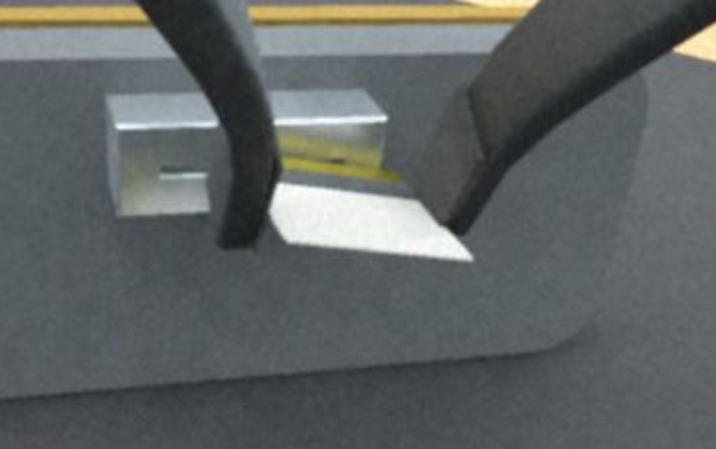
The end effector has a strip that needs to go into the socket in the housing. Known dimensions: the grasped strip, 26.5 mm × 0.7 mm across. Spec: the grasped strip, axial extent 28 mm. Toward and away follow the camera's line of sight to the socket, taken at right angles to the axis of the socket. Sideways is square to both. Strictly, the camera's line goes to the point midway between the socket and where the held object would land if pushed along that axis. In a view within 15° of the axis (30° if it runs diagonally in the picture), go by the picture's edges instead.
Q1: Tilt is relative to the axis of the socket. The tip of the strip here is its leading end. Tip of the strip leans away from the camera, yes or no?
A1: No

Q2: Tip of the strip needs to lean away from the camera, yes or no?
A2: Yes

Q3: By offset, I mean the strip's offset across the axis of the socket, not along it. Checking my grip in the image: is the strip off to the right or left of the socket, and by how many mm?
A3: Right, 7.9 mm

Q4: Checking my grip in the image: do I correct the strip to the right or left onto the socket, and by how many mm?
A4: Left, 7.9 mm

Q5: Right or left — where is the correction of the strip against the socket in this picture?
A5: Left

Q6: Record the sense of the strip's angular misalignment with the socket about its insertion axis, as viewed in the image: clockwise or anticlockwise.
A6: clockwise

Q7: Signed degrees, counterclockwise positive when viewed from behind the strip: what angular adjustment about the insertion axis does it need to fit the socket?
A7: +11

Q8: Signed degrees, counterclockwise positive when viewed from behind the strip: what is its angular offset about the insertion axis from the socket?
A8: -11

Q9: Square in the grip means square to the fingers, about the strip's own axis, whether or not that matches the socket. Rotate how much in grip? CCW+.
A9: +11°

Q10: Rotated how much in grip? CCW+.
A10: -11°

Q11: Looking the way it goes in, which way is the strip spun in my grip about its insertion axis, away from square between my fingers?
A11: Clockwise

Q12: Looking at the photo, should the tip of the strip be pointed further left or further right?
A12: It should be pointed further right.

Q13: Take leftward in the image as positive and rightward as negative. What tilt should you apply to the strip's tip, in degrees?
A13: -3°
